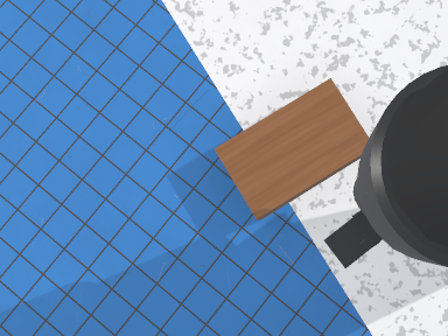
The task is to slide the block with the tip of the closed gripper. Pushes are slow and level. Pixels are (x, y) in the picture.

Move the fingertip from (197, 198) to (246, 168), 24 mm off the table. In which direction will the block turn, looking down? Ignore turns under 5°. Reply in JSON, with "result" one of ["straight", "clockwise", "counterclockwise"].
{"result": "straight"}
